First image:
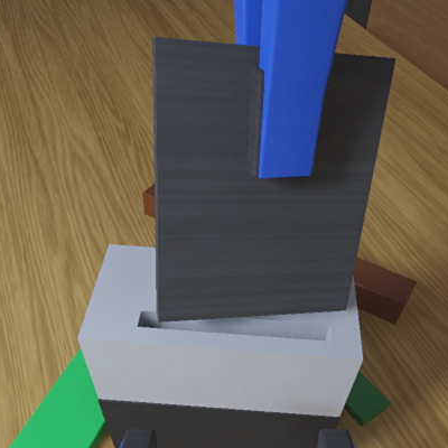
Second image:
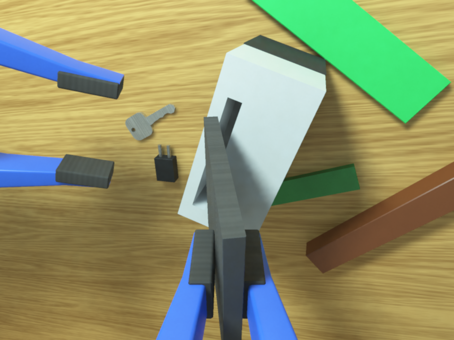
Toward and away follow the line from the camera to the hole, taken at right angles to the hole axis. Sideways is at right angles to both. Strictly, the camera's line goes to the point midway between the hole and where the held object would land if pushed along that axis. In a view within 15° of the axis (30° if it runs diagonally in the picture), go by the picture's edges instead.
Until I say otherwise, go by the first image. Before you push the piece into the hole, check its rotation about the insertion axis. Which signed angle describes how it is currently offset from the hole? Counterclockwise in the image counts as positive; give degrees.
+18°

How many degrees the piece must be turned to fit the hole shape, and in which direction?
18° clockwise

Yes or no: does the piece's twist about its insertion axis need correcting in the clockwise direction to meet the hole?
Yes

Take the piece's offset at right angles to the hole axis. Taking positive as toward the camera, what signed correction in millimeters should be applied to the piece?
+2.2 mm

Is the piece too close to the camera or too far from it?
Too far

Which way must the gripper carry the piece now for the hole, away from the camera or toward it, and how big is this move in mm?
Toward the camera, 2.2 mm.

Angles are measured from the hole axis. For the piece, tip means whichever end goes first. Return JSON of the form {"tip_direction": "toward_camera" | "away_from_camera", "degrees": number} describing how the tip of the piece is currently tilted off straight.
{"tip_direction": "toward_camera", "degrees": 23}

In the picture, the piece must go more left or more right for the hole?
More left

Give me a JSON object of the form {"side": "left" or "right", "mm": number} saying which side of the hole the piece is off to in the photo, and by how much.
{"side": "right", "mm": 6.3}

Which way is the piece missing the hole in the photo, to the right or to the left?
It's missing it to the right.
